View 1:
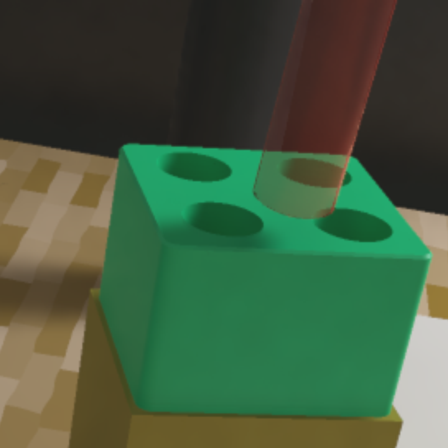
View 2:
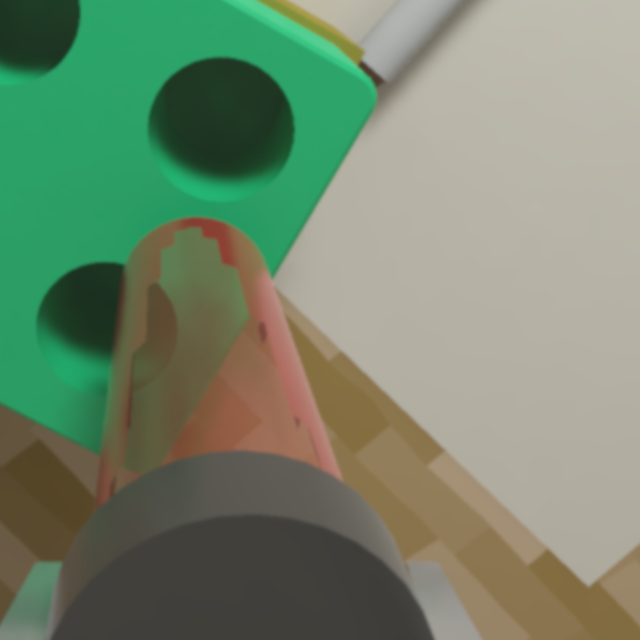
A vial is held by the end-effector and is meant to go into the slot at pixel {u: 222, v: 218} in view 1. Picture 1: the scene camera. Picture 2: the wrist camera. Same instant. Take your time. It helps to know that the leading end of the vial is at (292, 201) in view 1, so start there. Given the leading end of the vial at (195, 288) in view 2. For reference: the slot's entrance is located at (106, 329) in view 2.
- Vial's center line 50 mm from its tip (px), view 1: (331, 62)
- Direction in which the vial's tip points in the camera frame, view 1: [-0.15, 0.82, 0.55]
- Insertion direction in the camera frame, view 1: [-0.10, 0.85, 0.51]
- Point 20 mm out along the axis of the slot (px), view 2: (93, 368)
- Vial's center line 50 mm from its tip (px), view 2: (207, 395)
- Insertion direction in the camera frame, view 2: [0.00, -0.19, 0.98]
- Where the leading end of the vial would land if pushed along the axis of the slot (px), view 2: (197, 269)
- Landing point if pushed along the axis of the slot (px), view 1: (285, 233)
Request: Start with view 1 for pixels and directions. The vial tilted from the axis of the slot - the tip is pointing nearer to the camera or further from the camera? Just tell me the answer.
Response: Further
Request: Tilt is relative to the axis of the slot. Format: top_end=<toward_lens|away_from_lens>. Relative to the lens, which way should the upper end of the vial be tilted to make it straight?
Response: top_end=away_from_lens
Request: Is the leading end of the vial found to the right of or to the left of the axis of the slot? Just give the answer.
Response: Right
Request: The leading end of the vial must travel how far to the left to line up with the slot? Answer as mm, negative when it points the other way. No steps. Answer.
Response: 22.4
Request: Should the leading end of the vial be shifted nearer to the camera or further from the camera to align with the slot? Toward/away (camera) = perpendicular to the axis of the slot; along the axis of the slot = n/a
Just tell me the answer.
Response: Further
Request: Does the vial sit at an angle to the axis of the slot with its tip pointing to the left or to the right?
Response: Left
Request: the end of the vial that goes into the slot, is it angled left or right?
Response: left
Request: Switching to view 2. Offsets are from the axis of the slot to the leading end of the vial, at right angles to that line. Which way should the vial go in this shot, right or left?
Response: It should go left.
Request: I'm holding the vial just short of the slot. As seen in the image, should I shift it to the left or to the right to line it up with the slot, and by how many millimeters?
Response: To the left, 14.9 mm
